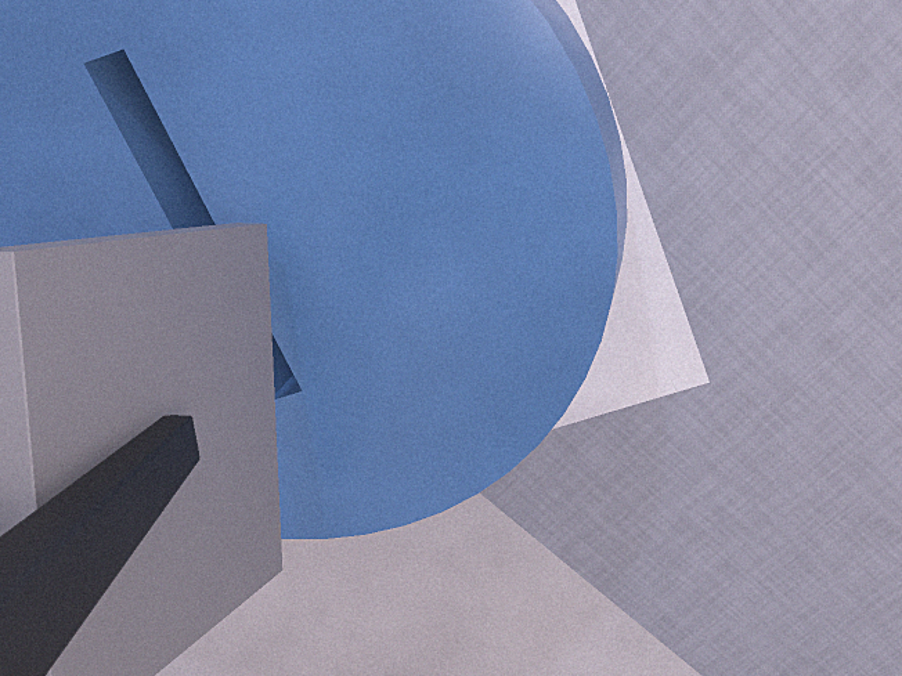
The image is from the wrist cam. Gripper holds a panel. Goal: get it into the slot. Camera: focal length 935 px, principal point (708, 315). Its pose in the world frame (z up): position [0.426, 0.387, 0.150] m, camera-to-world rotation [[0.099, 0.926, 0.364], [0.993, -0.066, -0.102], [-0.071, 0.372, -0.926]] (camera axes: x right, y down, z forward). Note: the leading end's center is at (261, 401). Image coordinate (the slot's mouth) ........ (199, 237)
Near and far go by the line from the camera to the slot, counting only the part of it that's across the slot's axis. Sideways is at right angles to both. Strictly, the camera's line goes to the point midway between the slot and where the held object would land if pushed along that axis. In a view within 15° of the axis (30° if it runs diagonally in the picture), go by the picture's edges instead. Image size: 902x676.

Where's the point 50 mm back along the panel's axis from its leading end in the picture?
(63, 491)

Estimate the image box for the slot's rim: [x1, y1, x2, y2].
[83, 49, 302, 402]

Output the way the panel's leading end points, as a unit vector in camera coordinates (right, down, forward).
[0.07, -0.16, 0.99]

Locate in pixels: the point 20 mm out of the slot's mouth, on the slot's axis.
(140, 269)

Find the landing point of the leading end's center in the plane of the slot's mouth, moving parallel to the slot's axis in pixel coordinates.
(284, 378)

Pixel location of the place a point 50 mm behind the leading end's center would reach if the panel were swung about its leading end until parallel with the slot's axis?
(104, 557)

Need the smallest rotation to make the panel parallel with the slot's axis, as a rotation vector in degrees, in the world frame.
[-3, 12, -1]

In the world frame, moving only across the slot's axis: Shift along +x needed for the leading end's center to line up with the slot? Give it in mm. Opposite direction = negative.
-30.0

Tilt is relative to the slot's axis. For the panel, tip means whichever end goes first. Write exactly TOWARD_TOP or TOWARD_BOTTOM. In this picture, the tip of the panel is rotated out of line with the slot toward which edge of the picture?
TOWARD_BOTTOM

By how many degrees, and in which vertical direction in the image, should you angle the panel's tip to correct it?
12° up

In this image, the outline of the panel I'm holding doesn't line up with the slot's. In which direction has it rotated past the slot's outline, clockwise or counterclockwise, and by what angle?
Clockwise, 19°.

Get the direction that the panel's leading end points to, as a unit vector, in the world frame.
[0.22, -0.02, -0.97]

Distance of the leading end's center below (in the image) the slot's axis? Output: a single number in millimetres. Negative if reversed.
30.2
